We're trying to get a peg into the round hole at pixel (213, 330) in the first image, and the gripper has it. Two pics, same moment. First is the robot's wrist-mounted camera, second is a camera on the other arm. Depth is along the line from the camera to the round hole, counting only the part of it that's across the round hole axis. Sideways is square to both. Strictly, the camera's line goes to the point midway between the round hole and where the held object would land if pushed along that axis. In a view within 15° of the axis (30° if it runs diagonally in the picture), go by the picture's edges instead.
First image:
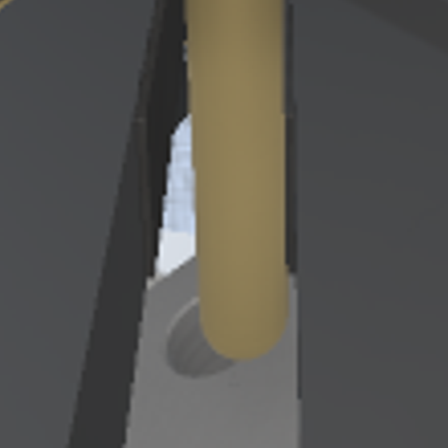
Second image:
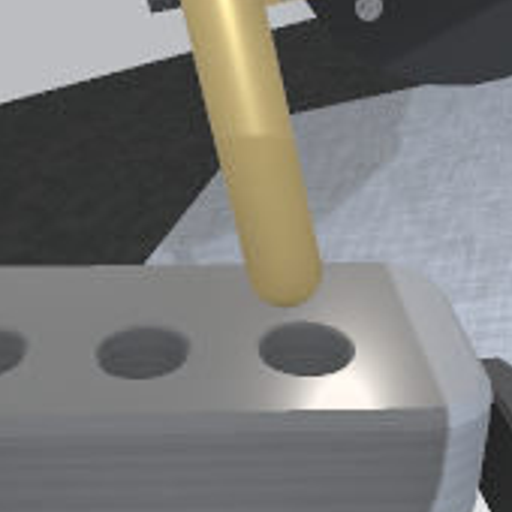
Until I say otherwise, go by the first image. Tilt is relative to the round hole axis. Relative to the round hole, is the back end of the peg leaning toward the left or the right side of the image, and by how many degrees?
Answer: Toward the right side, 15 degrees

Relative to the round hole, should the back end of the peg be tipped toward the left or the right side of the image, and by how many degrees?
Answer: Toward the left side, 15 degrees

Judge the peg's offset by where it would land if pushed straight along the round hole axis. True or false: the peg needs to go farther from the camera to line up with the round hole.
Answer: True

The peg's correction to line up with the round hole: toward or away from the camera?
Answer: Away

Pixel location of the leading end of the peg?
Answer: (245, 344)

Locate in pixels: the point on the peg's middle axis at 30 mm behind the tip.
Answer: (237, 80)

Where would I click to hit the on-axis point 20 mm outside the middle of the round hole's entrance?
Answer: (148, 173)

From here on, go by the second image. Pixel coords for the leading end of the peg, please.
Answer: (292, 304)

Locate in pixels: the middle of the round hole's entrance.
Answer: (305, 347)

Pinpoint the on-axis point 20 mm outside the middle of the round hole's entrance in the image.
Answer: (312, 178)

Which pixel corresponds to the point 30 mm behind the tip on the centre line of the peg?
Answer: (232, 46)

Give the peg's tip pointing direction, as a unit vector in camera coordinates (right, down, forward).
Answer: [0.23, 0.94, 0.26]

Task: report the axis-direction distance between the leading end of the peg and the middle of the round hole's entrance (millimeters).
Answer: 2 mm

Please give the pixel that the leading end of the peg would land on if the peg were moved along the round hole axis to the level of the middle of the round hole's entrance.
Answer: (292, 318)

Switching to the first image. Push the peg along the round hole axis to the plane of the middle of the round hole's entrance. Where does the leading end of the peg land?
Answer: (251, 358)

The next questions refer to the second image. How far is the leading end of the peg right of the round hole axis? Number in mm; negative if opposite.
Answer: -2
